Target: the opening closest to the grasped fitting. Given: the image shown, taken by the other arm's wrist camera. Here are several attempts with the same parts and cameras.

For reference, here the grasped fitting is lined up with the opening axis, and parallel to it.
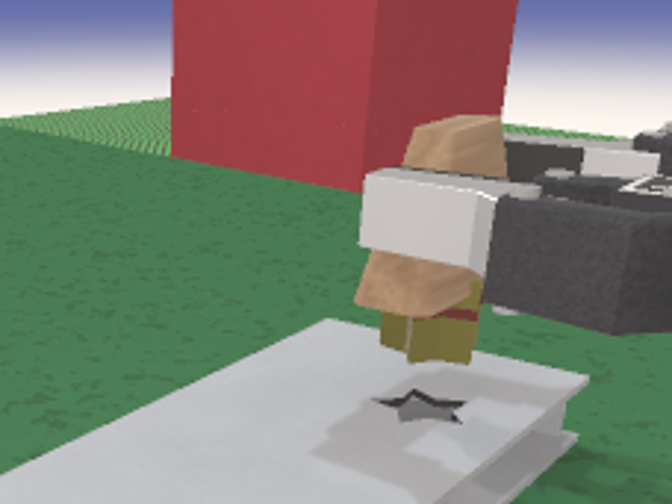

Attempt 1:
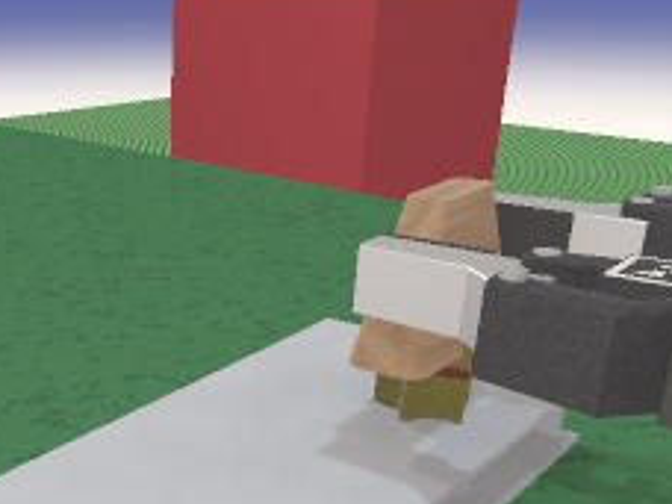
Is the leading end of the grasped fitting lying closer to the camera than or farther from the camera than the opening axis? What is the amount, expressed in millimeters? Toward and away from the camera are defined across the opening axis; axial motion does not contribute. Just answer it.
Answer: closer, 0.1 mm

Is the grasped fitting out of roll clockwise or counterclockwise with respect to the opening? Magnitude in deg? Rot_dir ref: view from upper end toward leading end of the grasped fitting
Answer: 0.0°

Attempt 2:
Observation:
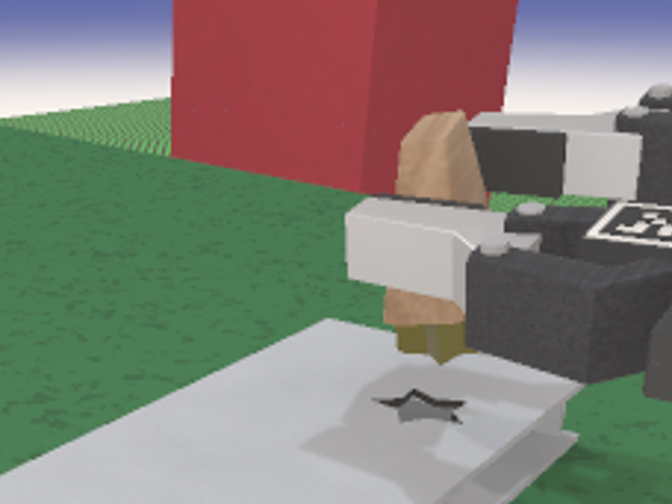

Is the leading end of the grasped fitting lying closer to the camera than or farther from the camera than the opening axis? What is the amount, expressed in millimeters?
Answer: farther, 5.4 mm

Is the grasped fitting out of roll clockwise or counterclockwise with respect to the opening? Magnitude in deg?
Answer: counterclockwise, 14.4°

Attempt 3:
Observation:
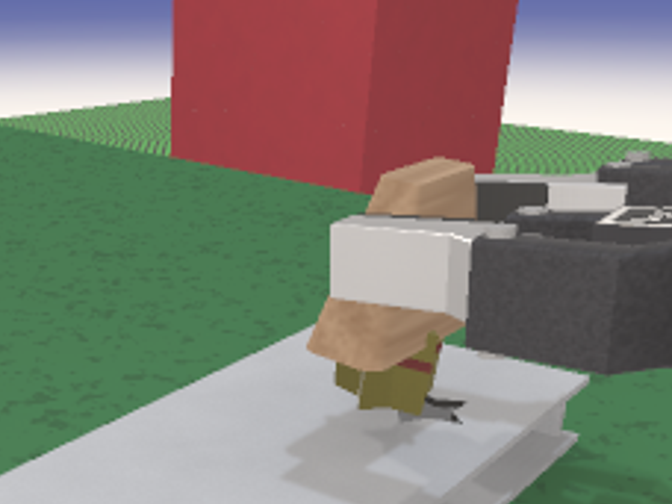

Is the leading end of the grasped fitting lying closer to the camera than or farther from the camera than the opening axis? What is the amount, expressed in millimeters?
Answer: closer, 11.6 mm

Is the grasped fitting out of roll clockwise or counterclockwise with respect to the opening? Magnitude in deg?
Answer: clockwise, 1.4°

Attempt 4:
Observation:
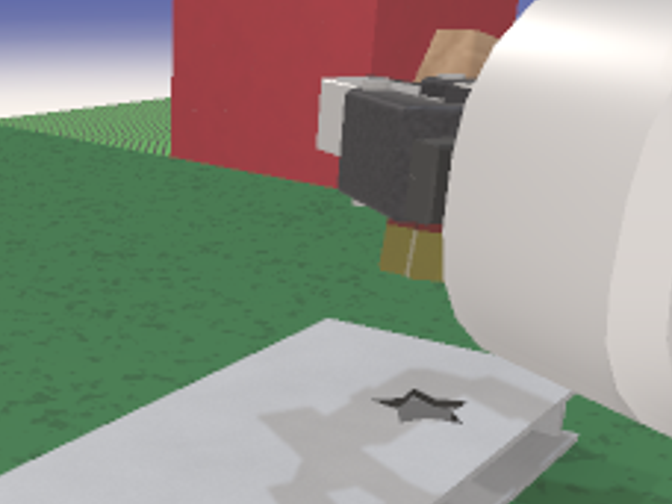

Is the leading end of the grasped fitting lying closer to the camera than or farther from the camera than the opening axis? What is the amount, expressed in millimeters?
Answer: farther, 1.0 mm

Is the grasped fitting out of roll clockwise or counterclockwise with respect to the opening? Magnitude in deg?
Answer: clockwise, 0.2°
